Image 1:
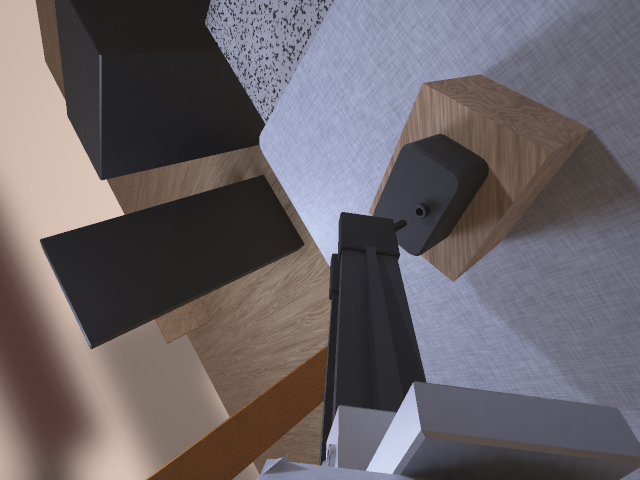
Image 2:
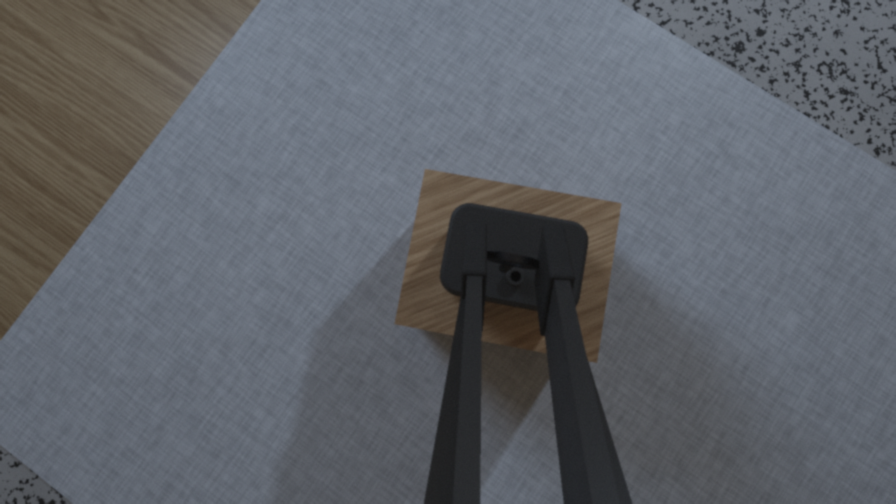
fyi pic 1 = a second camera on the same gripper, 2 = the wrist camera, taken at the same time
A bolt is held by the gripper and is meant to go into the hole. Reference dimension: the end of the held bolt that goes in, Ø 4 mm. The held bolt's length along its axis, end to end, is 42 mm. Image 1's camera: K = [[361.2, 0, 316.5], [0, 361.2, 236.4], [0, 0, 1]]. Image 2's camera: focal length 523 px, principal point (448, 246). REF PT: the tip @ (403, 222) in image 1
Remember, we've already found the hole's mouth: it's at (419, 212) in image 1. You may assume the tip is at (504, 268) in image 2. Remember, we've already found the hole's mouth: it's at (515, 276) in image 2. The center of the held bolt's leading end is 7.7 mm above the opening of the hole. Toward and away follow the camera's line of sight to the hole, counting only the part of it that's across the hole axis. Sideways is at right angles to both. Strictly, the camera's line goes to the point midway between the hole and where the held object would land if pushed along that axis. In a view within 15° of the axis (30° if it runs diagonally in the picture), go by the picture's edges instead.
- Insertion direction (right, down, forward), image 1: [0.72, -0.34, 0.60]
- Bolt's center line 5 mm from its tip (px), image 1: (398, 226)
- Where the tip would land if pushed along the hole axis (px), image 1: (412, 218)
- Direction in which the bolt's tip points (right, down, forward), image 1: [0.72, -0.34, 0.60]
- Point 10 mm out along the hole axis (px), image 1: (408, 218)
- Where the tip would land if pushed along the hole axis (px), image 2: (502, 269)
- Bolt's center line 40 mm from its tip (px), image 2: (513, 258)
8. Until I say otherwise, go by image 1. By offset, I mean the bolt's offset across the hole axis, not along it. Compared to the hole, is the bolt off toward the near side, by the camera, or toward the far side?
Toward the far side, 5.6 mm.
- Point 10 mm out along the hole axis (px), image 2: (518, 274)
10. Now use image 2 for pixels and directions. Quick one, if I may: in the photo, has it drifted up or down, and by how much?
Up, 2.7 mm
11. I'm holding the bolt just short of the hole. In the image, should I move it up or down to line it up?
down
